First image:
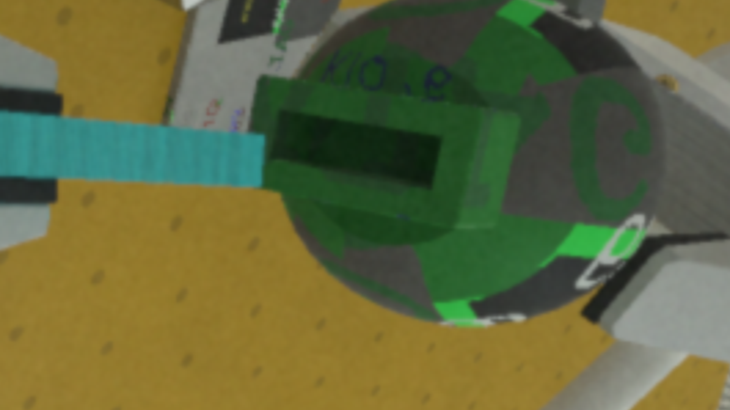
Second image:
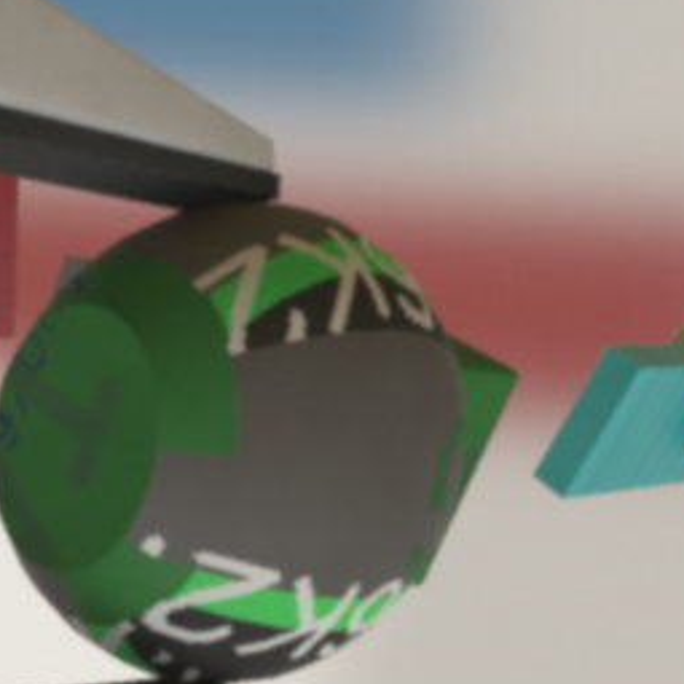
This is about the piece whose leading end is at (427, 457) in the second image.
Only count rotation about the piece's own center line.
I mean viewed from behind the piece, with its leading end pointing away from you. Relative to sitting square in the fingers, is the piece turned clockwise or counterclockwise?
Clockwise
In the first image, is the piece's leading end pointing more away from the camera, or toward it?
Toward
